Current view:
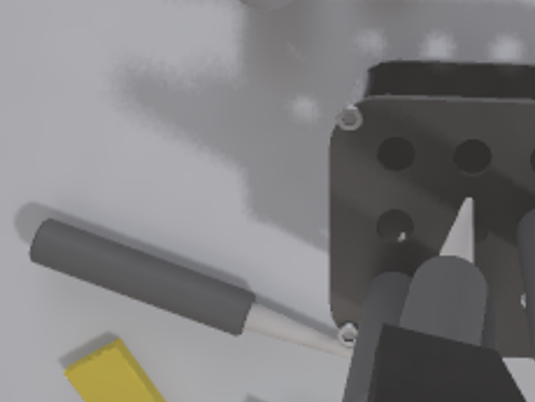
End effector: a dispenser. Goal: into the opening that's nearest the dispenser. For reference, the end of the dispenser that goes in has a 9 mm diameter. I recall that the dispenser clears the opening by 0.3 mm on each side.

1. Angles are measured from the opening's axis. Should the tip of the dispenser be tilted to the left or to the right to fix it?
The tip should be tilted to the left.
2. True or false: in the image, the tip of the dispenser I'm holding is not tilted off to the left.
True
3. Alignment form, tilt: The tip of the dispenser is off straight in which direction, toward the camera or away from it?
The tip is off straight by 2.8° toward the camera.
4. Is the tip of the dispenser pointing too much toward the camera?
Yes
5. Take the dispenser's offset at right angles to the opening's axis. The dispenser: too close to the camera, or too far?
Too far
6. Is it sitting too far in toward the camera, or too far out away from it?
Too far out away from it
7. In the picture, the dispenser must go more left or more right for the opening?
More right
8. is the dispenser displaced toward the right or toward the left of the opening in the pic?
toward the left
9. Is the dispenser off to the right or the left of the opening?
It's off to the left.
